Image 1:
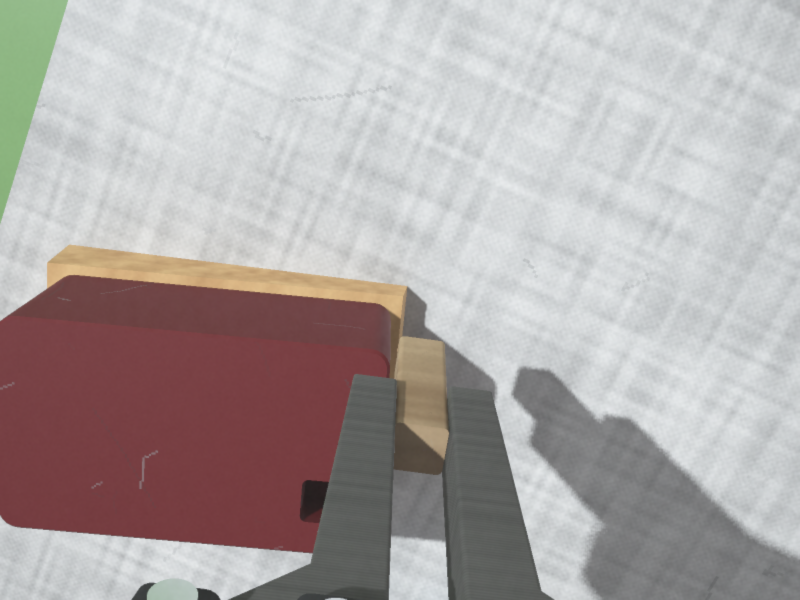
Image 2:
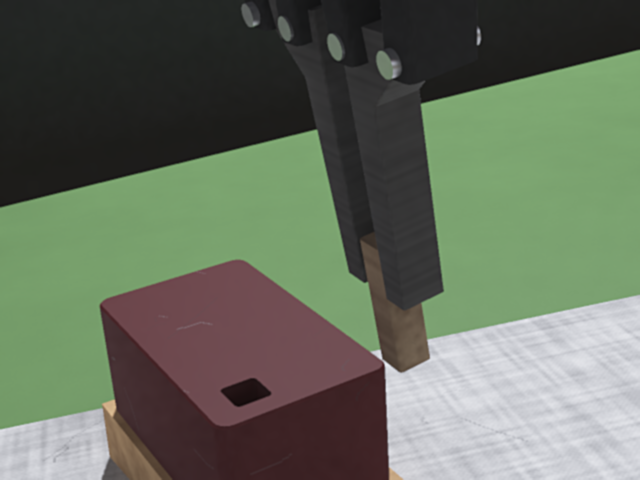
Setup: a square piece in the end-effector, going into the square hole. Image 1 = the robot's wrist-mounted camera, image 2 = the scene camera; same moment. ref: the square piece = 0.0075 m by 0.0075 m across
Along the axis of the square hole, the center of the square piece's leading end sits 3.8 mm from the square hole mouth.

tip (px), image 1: [419, 359]
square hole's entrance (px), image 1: [324, 502]
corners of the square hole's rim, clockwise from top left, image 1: [302, 479], [349, 483], [345, 525], [299, 521]
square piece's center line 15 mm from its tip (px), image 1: [418, 403]
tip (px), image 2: [406, 358]
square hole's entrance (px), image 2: [245, 392]
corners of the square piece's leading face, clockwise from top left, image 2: [380, 358], [410, 343], [431, 358], [400, 373]
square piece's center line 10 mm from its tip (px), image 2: [398, 316]
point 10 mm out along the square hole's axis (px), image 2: [241, 349]
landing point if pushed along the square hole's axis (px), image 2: [406, 374]
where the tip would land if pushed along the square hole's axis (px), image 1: [418, 351]
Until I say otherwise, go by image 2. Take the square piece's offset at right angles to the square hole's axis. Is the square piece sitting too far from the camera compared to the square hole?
Yes
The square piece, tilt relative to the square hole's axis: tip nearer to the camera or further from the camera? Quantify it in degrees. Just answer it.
3 degrees further
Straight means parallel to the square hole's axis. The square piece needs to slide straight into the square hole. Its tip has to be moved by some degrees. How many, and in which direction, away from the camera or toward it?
3 degrees, toward the camera.
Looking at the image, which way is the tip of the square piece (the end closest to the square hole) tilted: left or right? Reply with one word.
right
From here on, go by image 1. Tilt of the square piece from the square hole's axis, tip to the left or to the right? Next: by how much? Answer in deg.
1 degree right
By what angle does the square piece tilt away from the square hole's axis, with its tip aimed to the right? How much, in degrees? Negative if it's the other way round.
+1
